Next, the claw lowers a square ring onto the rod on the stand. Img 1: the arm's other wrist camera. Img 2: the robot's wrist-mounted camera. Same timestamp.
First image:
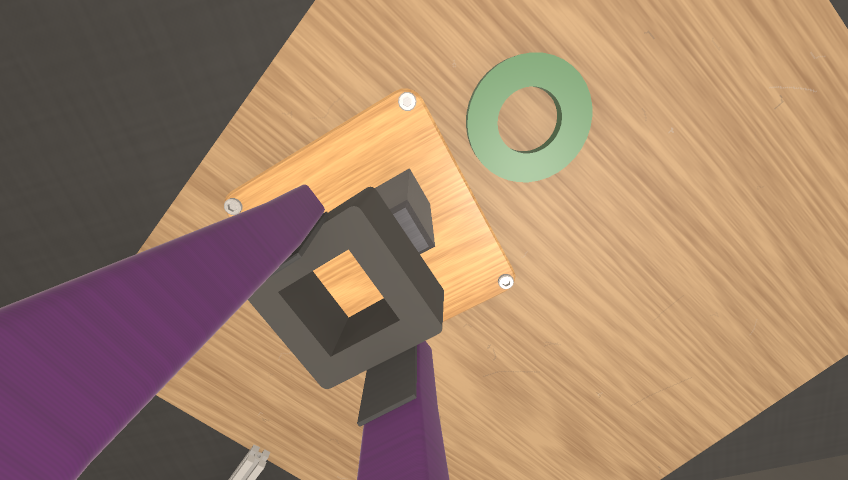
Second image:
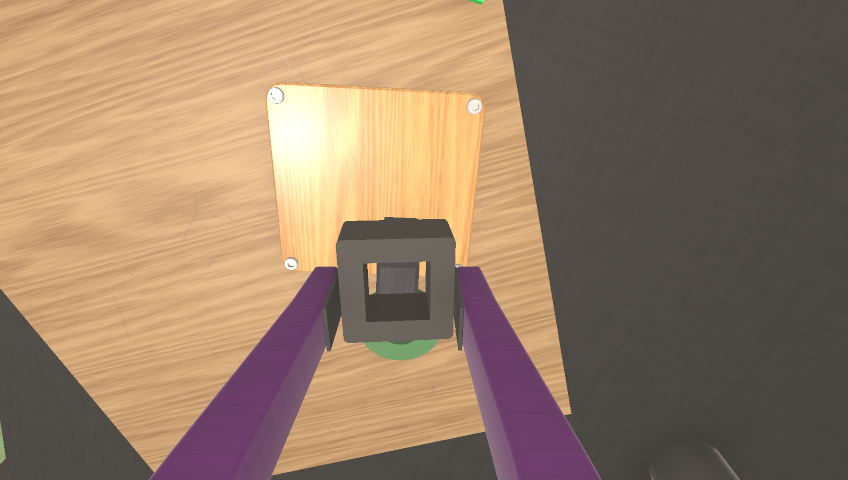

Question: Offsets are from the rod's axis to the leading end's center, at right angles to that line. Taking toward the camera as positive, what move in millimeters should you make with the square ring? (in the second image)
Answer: -13 mm
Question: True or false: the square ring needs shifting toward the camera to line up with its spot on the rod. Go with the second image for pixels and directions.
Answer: False
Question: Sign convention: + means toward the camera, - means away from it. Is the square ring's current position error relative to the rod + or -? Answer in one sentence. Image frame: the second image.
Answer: The error is +.
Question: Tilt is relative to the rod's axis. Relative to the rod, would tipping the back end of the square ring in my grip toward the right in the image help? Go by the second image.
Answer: No
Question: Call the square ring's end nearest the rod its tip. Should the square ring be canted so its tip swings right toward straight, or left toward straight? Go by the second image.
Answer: Right
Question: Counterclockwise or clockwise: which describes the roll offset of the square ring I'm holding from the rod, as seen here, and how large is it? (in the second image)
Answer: Counterclockwise, 3°.
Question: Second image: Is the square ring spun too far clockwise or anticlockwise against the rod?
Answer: anticlockwise
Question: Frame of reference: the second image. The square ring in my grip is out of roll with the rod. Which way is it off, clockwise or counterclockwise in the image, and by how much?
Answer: Counterclockwise, by 3°.
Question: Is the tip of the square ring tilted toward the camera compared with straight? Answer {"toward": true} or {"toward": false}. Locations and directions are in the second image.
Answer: {"toward": false}
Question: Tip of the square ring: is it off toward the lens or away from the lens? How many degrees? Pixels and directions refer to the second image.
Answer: Away from the lens, 4°
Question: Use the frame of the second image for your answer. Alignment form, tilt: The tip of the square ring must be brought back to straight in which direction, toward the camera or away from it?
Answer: The tip must be brought back 4° toward the camera.
